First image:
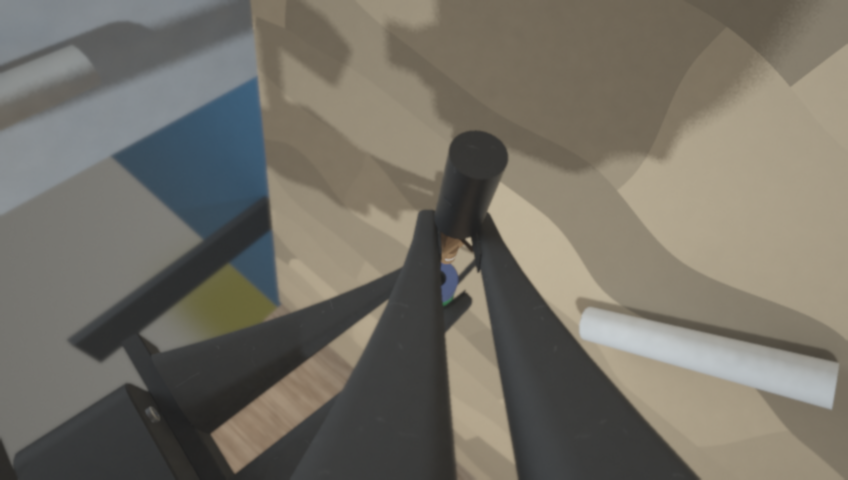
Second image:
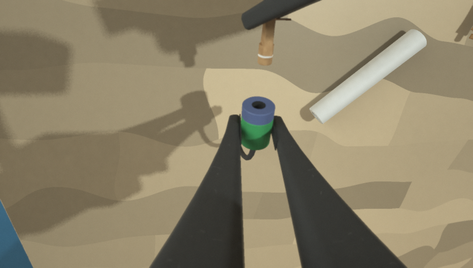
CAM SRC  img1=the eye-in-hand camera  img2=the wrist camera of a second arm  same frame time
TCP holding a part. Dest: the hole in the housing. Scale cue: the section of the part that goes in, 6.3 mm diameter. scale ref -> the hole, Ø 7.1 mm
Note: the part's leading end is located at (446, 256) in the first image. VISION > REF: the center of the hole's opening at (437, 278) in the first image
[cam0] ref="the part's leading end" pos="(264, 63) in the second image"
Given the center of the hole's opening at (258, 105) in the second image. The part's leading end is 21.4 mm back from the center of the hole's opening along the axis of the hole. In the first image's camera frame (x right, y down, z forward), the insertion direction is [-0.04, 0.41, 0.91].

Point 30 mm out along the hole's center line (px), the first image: (443, 247)
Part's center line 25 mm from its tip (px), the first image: (457, 220)
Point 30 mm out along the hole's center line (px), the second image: (265, 44)
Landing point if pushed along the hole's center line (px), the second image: (259, 103)
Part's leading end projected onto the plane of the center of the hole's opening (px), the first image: (441, 276)

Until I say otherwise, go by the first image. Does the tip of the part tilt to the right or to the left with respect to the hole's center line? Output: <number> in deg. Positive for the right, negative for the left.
-2

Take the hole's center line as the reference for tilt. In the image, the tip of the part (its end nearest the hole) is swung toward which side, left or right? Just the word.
left

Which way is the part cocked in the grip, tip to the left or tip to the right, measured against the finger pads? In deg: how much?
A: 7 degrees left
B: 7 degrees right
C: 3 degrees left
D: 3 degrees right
C

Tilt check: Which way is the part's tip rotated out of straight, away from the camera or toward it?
The tip is rotated 3° toward the camera.

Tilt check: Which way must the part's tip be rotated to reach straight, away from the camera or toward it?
The tip must be rotated 3° away from the camera.

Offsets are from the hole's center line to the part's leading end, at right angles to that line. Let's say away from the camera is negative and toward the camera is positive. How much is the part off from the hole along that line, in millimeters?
-1 mm
